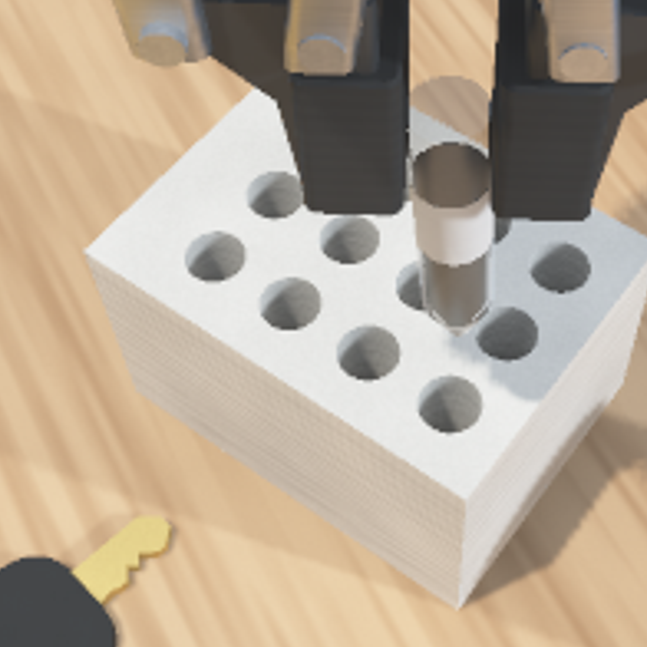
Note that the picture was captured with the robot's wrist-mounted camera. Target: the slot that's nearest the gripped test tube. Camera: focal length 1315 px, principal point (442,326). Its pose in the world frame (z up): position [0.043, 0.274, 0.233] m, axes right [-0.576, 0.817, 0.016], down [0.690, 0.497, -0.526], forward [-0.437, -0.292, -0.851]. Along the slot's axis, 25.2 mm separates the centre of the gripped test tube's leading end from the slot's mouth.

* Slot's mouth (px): (450,404)
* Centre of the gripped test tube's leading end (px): (458,328)
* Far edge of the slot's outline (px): (451,375)
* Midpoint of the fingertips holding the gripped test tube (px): (449,153)
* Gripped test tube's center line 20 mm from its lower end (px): (454,249)
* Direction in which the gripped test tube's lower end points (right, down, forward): [0.04, 0.51, 0.86]
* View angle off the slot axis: 28°
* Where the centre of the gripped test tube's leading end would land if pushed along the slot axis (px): (454,412)
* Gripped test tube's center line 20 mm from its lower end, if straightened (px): (462,247)
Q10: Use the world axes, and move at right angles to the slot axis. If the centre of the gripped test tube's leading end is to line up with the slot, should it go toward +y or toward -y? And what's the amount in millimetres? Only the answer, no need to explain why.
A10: -y, 1.4 mm
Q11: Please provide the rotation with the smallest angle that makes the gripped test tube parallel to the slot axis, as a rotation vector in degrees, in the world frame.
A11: [-2, -3, 0]
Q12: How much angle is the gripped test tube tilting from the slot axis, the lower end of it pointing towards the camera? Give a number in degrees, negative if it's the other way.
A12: -1
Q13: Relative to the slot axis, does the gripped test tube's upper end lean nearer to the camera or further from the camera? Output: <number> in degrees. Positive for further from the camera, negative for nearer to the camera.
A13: -1
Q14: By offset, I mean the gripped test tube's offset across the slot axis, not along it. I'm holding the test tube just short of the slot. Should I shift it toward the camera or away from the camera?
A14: I should shift it away from the camera.
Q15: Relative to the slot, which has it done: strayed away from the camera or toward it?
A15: toward
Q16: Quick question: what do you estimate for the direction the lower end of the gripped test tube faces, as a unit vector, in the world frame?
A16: [-0.04, 0.03, -1.00]
